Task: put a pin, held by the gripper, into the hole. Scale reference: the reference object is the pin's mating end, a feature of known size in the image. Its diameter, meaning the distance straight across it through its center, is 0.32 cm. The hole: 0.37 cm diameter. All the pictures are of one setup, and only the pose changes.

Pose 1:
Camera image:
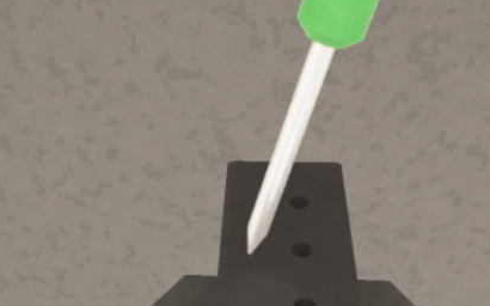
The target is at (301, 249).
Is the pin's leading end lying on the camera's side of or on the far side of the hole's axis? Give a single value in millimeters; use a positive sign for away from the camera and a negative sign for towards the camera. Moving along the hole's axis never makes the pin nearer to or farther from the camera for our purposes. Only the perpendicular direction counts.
-4.0
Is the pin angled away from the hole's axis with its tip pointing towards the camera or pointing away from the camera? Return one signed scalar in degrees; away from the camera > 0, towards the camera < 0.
-4
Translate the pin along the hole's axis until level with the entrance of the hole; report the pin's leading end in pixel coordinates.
(249, 265)
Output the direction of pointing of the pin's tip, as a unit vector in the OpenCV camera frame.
[-0.33, 0.83, 0.45]

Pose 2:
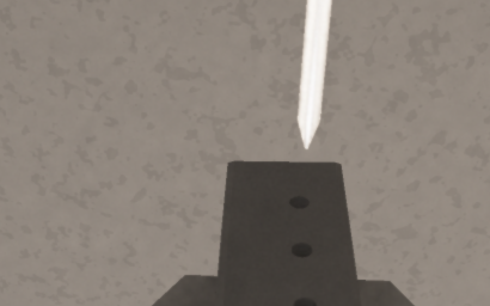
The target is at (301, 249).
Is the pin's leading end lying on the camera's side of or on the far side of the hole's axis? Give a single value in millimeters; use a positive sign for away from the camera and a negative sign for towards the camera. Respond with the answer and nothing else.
-1.2
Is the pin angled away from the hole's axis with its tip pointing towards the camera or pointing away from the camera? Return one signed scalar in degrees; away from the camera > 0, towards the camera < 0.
-1
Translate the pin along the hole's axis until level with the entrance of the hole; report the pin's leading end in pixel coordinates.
(301, 254)
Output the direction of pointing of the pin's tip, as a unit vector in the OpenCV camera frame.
[-0.09, 0.85, 0.53]

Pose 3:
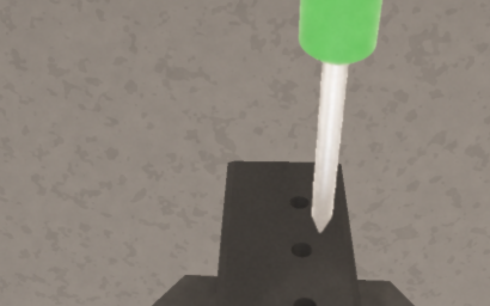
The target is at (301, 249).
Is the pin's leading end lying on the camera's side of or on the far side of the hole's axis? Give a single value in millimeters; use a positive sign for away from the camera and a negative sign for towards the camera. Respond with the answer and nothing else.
0.2
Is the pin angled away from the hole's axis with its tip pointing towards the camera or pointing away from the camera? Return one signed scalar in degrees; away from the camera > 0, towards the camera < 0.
13
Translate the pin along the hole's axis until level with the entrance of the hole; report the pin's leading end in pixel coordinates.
(318, 250)
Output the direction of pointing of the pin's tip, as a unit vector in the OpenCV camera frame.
[-0.06, 0.69, 0.72]
